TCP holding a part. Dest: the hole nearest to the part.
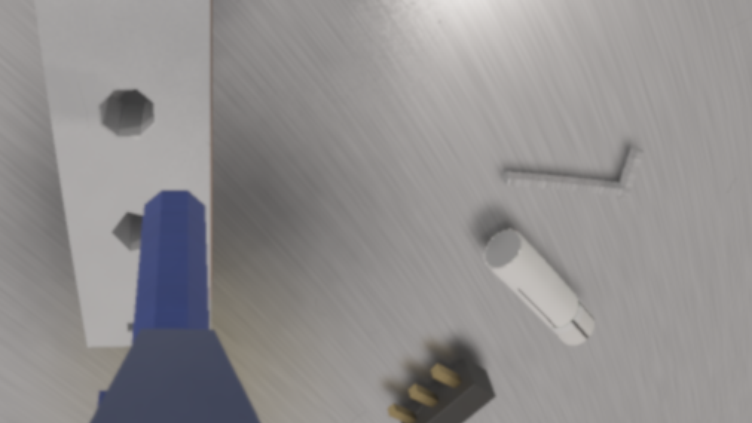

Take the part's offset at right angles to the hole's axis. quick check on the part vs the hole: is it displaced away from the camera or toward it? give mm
toward the camera, 2 mm
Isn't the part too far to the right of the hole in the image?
Yes
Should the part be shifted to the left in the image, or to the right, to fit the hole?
It should be shifted to the left.
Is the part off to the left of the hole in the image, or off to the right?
It's off to the right.
